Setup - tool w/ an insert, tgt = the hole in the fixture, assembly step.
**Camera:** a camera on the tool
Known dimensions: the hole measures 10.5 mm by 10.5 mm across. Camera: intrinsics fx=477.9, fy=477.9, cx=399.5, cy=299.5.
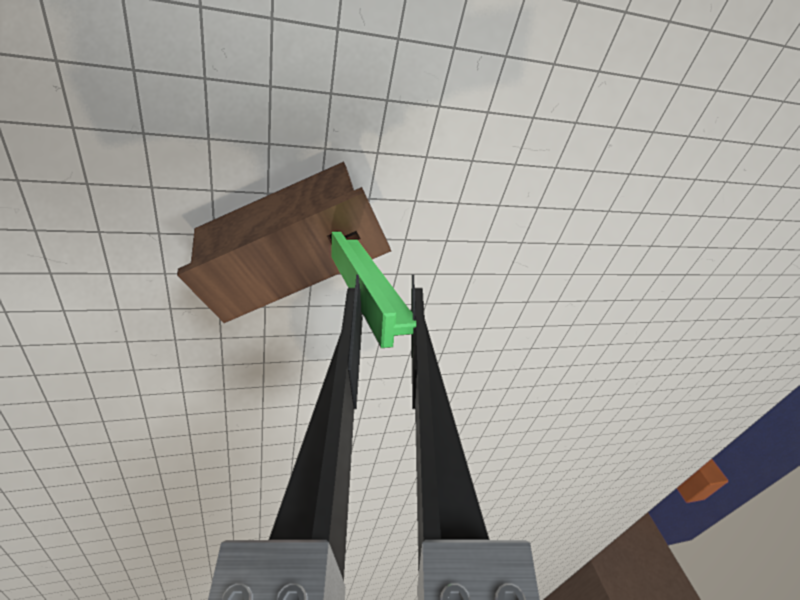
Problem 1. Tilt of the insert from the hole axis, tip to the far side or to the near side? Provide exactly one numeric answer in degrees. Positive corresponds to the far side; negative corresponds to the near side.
17.5
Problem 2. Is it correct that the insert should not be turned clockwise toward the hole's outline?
Yes
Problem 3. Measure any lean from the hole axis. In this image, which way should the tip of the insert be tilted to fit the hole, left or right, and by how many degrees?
Right, 6.7 degrees
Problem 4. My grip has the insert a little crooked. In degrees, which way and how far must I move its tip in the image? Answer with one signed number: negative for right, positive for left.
-6.7°
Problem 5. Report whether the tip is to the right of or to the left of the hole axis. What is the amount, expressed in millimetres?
0.8 mm left
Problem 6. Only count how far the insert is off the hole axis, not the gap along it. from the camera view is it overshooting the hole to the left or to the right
to the left
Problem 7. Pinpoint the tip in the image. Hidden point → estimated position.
[344, 243]
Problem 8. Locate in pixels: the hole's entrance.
[345, 240]
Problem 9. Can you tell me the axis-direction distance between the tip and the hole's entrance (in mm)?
4.2
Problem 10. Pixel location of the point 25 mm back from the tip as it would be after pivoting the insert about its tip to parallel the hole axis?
[356, 290]
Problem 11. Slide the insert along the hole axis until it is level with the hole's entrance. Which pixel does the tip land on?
[342, 236]
